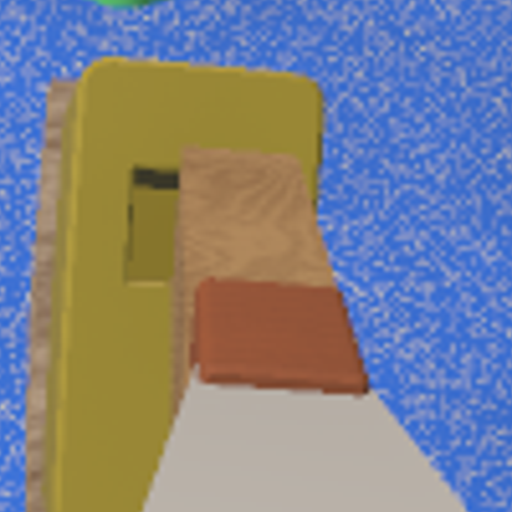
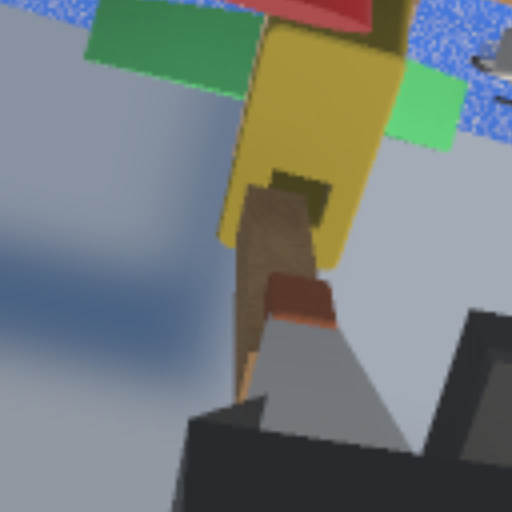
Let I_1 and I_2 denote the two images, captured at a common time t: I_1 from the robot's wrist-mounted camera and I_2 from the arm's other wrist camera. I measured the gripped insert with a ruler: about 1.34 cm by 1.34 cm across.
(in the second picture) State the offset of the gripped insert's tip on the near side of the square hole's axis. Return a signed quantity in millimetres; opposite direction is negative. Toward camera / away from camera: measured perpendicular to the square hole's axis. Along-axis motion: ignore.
-3
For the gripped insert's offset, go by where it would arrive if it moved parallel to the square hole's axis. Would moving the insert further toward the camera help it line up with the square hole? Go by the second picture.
Yes
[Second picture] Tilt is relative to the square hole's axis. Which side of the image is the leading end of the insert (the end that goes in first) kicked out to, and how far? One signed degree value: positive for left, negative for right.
6.6°
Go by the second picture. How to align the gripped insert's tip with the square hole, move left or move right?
Right
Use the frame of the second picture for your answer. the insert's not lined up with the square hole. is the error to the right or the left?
to the left
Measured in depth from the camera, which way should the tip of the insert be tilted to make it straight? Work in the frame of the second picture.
Toward the camera
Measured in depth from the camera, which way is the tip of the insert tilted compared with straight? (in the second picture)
Away from the camera
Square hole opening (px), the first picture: (188, 228)
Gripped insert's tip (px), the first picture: (234, 204)
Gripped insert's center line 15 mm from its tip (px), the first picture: (239, 246)
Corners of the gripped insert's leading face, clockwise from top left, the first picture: (182, 145), (297, 155), (284, 261), (173, 252)
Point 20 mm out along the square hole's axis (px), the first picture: (215, 223)
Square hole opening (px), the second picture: (295, 200)
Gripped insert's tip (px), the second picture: (270, 216)
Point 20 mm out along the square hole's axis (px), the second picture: (282, 257)
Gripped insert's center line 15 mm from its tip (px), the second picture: (271, 241)
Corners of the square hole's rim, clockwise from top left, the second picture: (272, 170), (330, 185), (317, 228), (261, 214)
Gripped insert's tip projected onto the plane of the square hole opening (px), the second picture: (272, 204)
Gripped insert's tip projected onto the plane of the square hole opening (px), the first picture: (228, 205)
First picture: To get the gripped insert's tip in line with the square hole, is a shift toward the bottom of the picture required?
Yes
